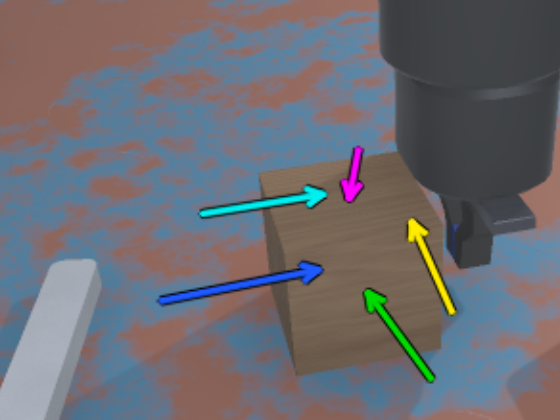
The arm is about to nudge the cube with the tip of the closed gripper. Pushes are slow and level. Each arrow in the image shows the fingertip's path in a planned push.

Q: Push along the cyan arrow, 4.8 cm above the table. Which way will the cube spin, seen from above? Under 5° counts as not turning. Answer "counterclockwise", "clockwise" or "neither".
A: clockwise
